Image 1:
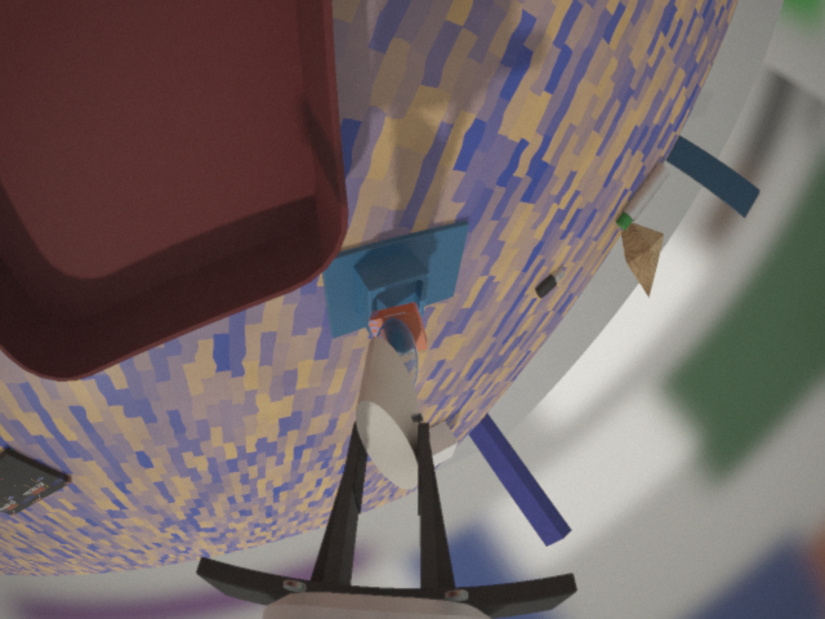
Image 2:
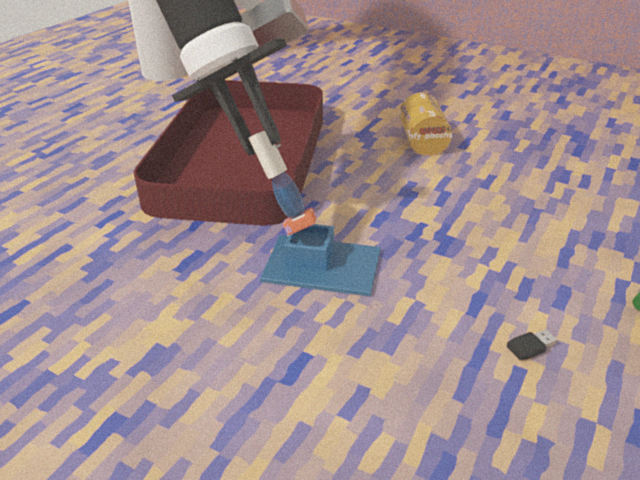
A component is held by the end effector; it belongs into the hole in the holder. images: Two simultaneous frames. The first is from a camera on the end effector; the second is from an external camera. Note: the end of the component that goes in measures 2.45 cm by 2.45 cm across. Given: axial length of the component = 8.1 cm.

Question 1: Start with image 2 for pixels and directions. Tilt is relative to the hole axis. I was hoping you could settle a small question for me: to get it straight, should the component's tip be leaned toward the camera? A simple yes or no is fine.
No

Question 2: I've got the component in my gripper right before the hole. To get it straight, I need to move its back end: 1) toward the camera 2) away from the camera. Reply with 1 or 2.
1

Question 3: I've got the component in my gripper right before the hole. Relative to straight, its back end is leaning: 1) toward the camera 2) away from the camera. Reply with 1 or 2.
2

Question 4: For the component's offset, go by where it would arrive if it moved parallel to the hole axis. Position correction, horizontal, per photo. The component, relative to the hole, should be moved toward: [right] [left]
Right

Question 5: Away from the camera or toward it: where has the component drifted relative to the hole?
Toward it

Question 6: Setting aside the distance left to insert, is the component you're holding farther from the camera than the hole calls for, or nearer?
Nearer

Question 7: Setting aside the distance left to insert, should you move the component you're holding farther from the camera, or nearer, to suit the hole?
Farther

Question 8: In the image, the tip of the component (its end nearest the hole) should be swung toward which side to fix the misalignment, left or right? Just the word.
left
